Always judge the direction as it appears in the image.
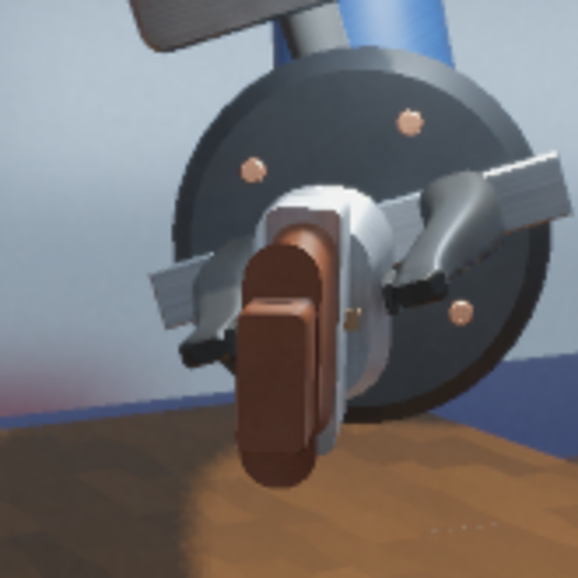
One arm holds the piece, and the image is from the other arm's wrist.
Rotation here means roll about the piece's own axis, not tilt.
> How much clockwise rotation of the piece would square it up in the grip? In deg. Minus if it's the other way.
-17.4

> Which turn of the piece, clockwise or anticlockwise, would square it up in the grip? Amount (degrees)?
Anticlockwise, 17.4 degrees
